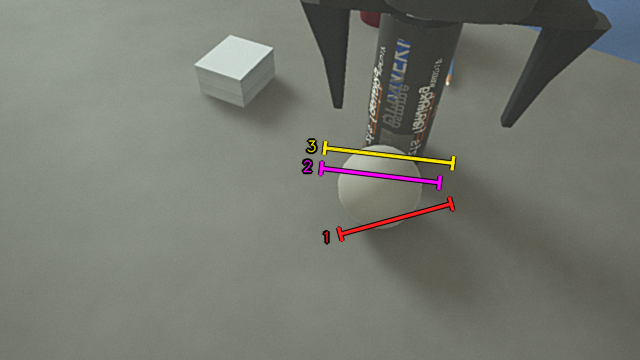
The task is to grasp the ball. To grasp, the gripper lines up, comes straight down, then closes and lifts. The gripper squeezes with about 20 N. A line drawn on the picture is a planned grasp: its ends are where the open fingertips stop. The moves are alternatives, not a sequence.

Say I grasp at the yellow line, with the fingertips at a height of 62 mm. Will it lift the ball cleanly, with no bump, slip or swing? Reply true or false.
false

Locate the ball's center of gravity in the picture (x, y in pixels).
(379, 186)

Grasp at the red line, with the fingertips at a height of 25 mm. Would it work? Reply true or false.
false
